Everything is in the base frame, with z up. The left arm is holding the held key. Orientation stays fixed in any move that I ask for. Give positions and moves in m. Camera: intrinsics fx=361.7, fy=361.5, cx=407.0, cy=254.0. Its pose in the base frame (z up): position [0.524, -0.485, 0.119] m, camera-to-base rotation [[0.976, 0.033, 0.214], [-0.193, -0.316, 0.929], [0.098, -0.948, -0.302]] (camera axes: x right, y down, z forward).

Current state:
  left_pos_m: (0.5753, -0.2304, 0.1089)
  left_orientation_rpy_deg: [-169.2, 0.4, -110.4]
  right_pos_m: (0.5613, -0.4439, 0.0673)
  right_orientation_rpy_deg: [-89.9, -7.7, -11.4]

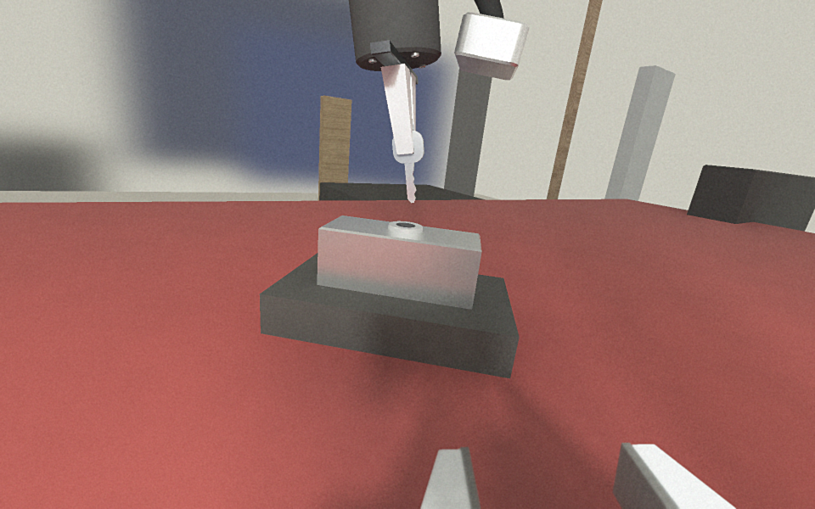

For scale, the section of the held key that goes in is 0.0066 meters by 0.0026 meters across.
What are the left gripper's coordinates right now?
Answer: (0.5753, -0.2304, 0.1089)
